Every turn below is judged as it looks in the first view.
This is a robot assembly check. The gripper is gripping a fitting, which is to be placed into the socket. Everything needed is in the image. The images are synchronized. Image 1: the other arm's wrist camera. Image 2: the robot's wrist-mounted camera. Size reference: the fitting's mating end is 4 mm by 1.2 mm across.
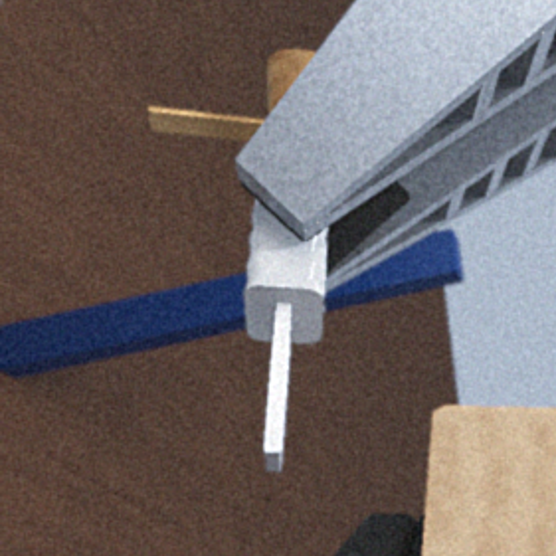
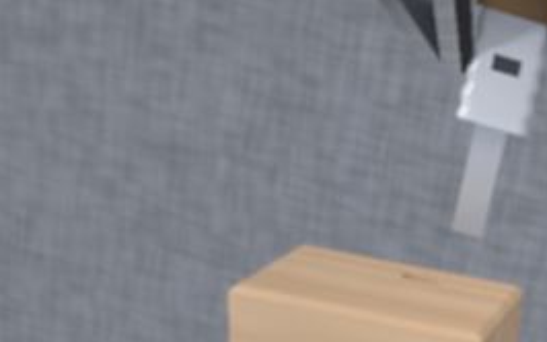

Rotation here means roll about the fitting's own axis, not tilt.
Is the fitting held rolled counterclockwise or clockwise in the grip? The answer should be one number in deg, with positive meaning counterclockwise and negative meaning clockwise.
-1

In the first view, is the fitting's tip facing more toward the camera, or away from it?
Toward
